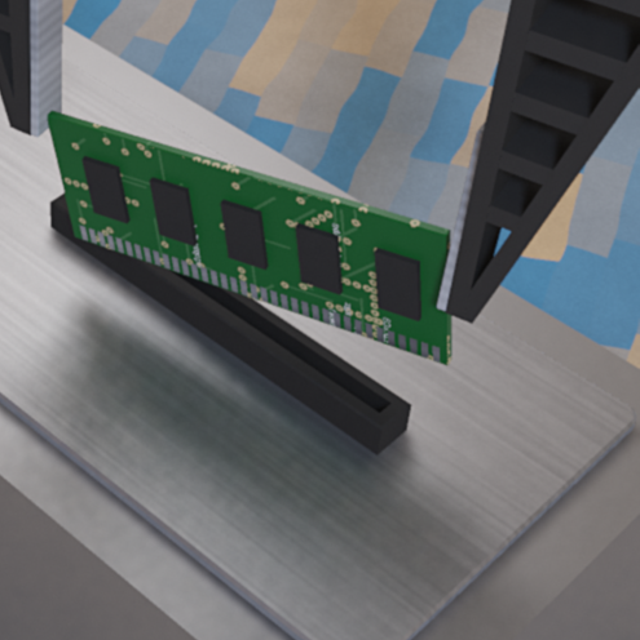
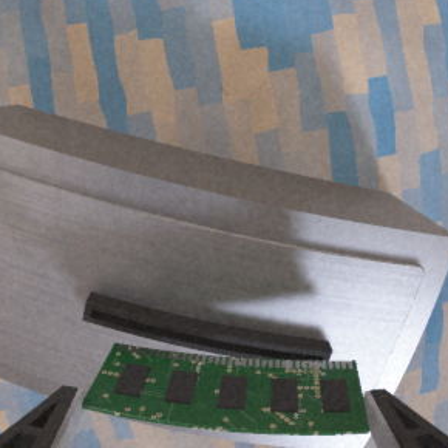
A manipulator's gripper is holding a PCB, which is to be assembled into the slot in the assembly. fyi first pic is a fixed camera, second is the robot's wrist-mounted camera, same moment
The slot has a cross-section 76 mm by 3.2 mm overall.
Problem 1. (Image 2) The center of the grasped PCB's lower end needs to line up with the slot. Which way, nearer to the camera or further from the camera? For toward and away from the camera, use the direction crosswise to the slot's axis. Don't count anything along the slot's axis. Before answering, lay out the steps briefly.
Image 2: leading end at [233, 358], slot at [209, 342]
Image 1: leading end at [251, 294], slot at [218, 295]
Let g be the gap along the axis, d the offset away from image 2's camera, and s the offset to the right in image 2
s ≈ 7.4 mm
In image 2 it looks 5.1 mm out along the axis: 0.54 g + 0.84 d - 0.04 s = 5.1
In image 1 it looks 0.4 mm out along the axis: 0.71 g - 0.65 d - 0.29 s = 0.4
Solving: g = 6.0 mm, d = 2.6 mm
So: nearer
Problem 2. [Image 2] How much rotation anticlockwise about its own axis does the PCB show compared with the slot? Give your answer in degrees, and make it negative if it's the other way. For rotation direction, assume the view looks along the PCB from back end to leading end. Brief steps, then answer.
Across its leading end, its midline runs from [119, 344] to [350, 361]
Matched to the slot, that would run from [121, 327] to [343, 379]
So it's rolled about 12° anticlockwise
So: 12
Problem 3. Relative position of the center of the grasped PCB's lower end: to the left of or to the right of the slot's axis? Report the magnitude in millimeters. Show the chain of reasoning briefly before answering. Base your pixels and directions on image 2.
Leading end at [233, 358], slot at [209, 342]
Gap along the axis ≈ 6.0 mm
Pushed straight in, it lands at [233, 348]
Its miss has a component of 23.8 px to the right
Scale that way ≈ 3.2 px/mm
Offset = 23.8 / 3.2 = 7.4 mm
So: 7.4 mm right
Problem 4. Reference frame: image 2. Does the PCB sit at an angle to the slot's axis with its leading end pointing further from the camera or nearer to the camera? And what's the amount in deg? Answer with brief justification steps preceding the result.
If it were straight, the PCB would be seen about 35° from end-on
It's seen about 40° from end-on
Its back end leans 40 - 35 = 5° further from the camera, so its leading end points nearer to the camera
So: 5° nearer
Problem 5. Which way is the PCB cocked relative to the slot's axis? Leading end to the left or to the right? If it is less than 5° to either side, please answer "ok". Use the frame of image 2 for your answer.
right
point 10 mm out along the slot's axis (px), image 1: [220, 255]
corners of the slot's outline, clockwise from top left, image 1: [67, 200], [79, 193], [391, 402], [379, 412]
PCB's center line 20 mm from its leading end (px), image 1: [240, 213]
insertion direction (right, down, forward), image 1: [0.04, 0.70, 0.71]
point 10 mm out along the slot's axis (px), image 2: [208, 360]
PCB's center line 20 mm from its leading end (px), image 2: [226, 403]
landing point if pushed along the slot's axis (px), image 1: [249, 318]
